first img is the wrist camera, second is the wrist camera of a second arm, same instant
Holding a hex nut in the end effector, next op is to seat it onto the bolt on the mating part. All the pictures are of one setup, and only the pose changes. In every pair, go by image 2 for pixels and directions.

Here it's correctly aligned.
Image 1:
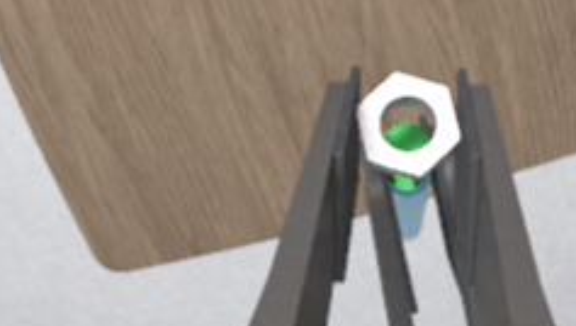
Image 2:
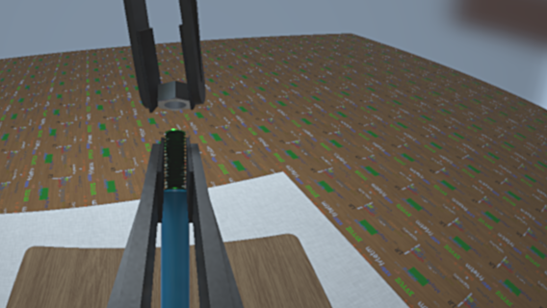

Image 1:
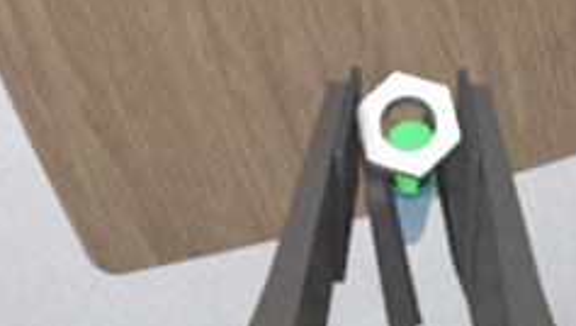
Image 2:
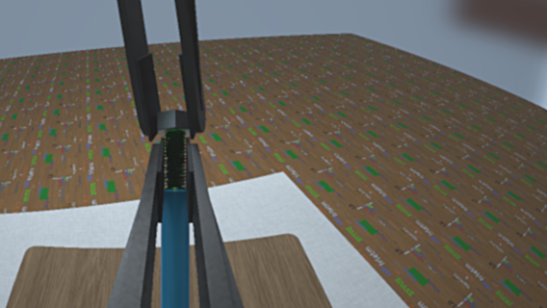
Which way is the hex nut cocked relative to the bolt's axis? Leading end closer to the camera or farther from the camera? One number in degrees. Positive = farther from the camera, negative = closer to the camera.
0
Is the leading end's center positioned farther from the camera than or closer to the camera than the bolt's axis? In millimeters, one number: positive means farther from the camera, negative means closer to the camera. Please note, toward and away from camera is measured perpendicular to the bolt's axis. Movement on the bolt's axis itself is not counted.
2.0

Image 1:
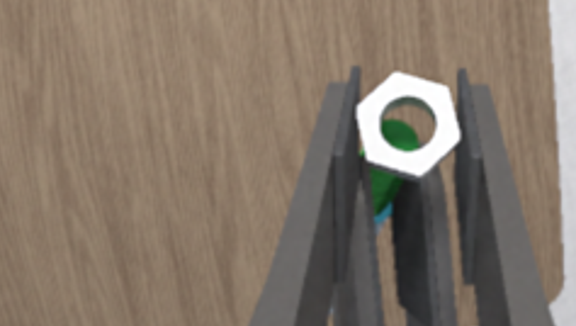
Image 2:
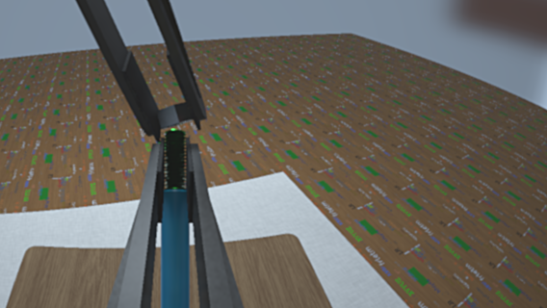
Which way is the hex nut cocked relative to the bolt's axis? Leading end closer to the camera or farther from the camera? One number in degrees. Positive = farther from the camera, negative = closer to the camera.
13
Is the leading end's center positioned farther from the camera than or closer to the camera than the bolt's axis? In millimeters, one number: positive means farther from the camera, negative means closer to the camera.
-0.4

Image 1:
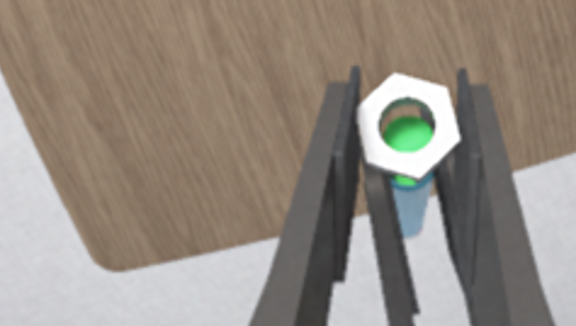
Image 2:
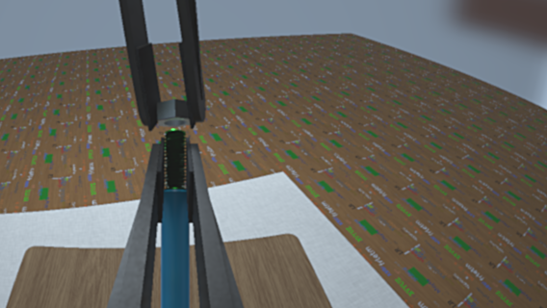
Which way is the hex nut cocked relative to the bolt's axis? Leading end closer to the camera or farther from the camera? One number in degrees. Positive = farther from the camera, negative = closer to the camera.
1
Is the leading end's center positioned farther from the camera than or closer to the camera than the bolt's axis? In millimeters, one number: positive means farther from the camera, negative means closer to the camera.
0.2

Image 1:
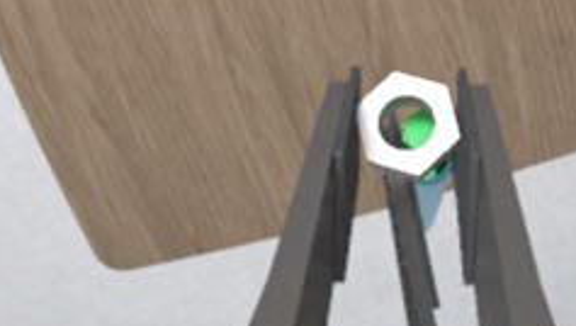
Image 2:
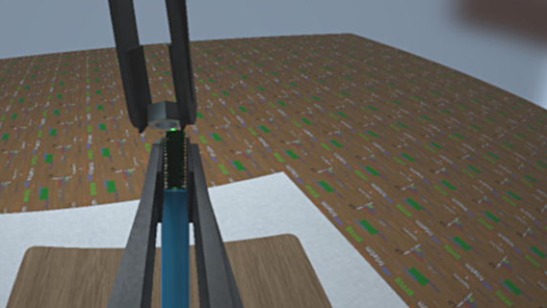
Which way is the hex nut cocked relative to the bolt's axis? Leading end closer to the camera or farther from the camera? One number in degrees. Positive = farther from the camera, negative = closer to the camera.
-2
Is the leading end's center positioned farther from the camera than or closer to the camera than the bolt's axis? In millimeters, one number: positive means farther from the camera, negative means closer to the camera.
-0.1
